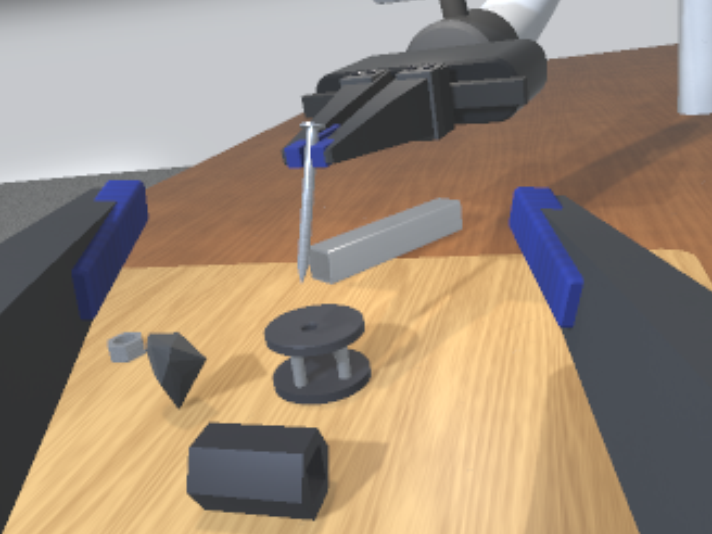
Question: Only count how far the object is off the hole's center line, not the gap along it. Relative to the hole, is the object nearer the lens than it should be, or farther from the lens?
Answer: Nearer

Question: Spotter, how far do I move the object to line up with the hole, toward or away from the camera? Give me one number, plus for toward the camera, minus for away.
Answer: -4 mm

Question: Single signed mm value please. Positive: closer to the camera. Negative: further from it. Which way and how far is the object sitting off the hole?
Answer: 4

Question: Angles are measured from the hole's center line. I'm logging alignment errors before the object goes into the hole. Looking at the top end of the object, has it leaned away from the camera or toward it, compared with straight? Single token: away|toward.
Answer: away

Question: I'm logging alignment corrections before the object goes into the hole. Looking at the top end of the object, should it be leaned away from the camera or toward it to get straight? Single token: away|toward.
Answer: toward

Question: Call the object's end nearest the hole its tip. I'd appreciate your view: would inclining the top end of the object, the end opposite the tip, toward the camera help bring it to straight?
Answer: Yes

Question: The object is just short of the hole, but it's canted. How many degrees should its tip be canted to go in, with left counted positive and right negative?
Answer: -13°
